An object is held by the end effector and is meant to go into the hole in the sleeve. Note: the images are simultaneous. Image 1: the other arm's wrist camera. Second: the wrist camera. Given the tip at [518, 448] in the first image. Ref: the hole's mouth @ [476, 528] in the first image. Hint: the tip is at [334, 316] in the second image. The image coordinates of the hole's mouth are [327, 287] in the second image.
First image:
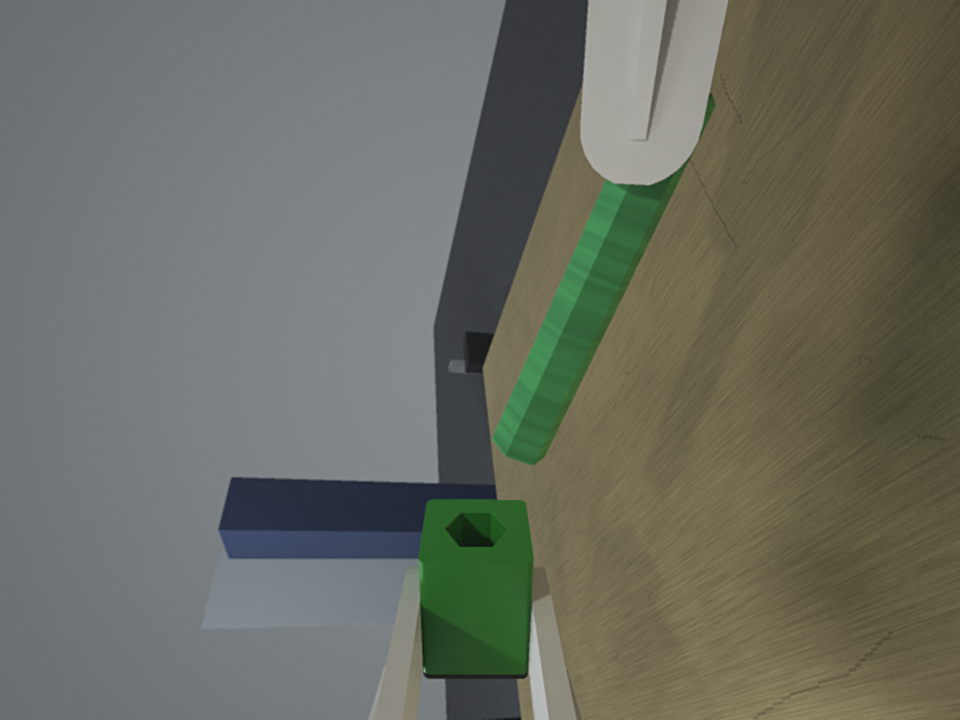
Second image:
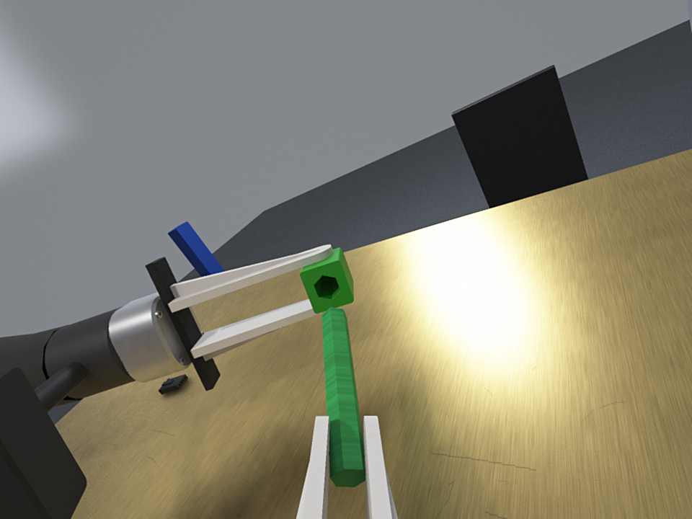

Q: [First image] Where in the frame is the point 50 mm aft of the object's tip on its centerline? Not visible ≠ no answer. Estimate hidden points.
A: [602, 265]

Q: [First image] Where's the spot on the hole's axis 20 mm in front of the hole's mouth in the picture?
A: [476, 462]

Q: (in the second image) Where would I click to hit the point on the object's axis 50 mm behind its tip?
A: [341, 392]

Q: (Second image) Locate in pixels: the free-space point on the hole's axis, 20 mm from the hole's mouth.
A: [324, 298]

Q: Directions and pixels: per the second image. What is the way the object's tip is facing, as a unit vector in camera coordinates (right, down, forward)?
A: [-0.09, -0.56, 0.83]

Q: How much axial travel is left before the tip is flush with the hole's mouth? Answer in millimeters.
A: 22.9 mm

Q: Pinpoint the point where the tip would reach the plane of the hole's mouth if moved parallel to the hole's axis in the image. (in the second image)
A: [336, 302]

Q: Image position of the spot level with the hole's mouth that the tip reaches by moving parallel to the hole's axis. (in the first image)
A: [515, 523]

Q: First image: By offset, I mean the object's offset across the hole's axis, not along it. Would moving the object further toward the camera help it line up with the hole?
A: Yes

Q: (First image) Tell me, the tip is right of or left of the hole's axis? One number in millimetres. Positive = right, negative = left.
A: 10.5

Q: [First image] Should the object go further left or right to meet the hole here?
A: left

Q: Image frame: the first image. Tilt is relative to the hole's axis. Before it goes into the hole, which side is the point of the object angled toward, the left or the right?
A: It's angled toward the left.
